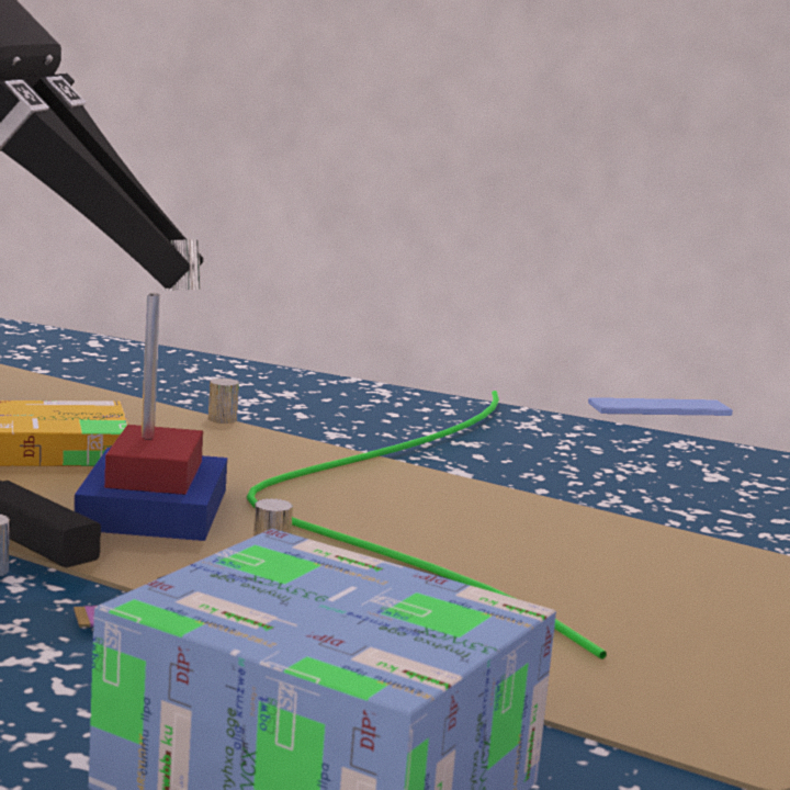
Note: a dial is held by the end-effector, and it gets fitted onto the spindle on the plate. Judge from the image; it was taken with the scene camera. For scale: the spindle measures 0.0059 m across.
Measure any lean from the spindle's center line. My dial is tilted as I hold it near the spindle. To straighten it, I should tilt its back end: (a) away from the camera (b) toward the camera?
b
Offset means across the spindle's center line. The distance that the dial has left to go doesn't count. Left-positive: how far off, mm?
-12 mm
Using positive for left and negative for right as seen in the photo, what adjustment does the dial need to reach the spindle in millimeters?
+12 mm
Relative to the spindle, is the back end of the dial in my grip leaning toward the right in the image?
No
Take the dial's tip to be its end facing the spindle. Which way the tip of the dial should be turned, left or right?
It should be turned to the left.
